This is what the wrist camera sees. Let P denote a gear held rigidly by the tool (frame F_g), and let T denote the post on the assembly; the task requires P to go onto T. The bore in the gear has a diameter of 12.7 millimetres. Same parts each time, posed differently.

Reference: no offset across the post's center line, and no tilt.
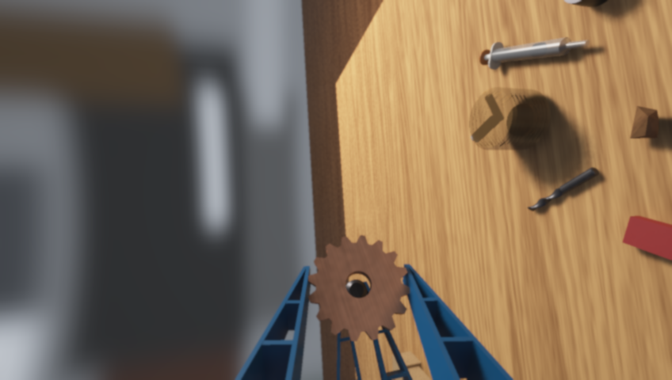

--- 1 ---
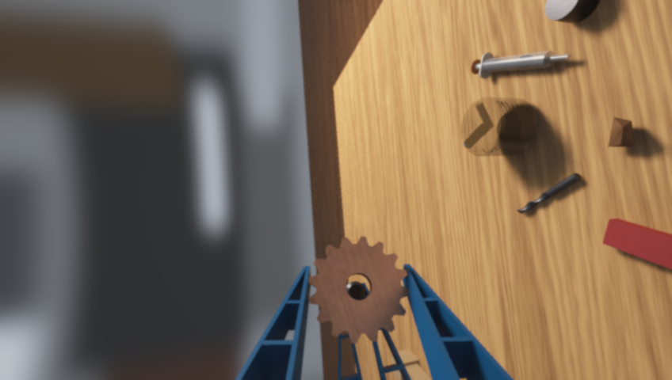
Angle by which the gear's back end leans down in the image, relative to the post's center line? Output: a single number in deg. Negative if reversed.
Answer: 5

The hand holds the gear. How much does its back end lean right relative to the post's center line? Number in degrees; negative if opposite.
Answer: 2

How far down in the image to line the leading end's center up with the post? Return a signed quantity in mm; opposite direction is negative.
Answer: -1.8

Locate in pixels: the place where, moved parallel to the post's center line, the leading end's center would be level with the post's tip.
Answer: (355, 294)

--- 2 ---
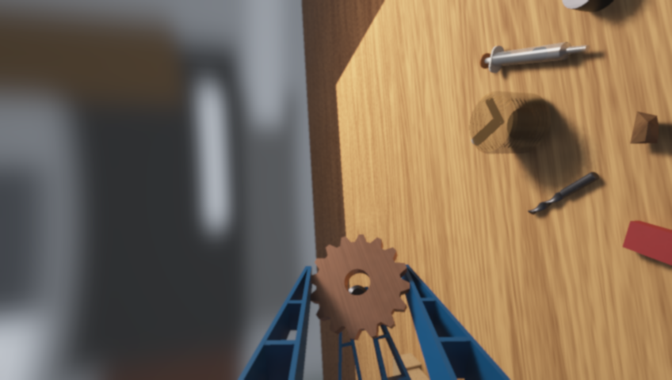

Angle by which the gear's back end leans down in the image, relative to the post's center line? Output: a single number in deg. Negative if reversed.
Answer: -5

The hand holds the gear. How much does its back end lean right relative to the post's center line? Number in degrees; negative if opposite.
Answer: -13

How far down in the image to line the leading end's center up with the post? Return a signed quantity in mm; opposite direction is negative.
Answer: 3.1

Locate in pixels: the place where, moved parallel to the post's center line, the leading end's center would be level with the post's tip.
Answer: (358, 289)
